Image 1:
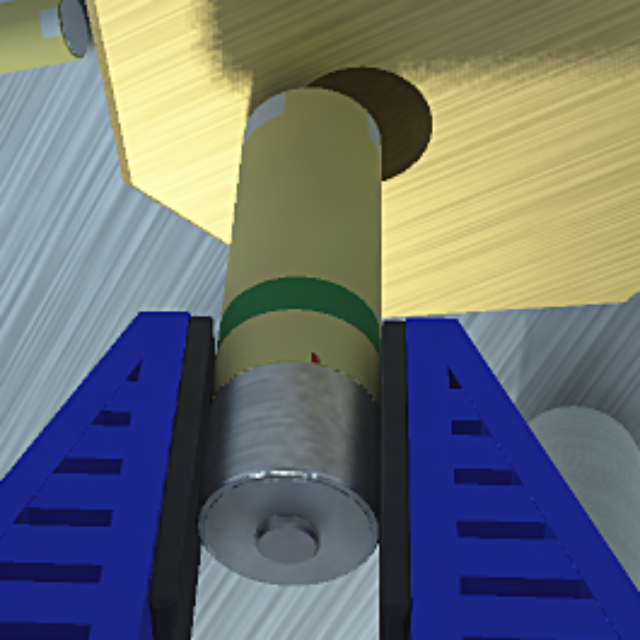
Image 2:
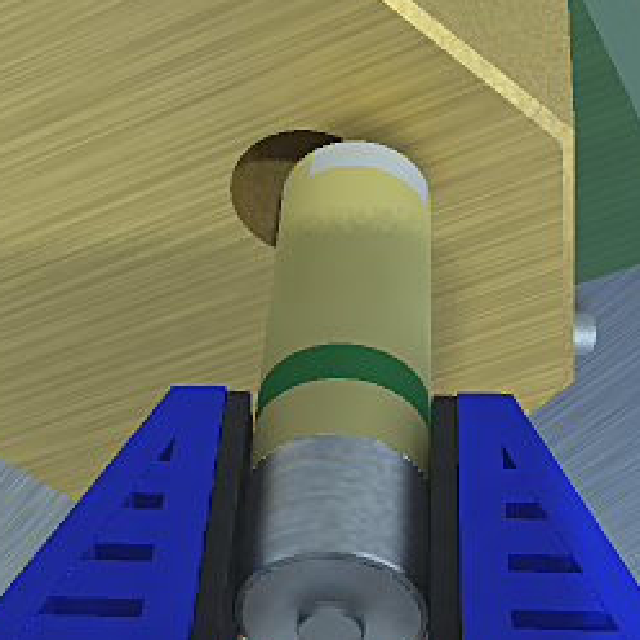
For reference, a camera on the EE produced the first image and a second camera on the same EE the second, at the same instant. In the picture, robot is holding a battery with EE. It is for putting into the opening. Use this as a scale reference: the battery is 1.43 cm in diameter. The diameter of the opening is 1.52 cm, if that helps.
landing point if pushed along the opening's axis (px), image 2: (357, 190)
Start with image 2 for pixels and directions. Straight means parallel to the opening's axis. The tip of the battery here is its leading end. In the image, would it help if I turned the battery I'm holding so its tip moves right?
Yes
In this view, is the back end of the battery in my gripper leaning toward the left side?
No
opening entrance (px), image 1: (359, 127)
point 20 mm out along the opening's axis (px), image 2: (283, 330)
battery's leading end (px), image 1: (311, 142)
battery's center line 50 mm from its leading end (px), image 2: (330, 618)
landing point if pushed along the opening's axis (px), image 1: (311, 133)
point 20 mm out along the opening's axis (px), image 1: (366, 255)
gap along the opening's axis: 1.5 mm
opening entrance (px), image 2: (307, 194)
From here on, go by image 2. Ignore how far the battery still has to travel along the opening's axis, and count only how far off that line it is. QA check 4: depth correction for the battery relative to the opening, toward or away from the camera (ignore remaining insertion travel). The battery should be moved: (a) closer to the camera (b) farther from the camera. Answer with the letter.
b
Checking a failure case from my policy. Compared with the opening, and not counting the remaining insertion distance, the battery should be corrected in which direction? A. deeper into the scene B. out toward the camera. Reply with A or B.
A
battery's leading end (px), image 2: (356, 199)
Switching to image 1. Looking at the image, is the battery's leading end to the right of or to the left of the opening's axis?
left
